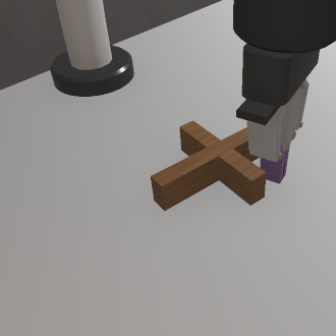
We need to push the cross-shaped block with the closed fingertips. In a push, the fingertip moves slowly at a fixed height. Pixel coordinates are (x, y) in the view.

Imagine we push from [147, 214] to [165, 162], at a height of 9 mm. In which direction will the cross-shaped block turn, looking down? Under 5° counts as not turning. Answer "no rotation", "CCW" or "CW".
CW
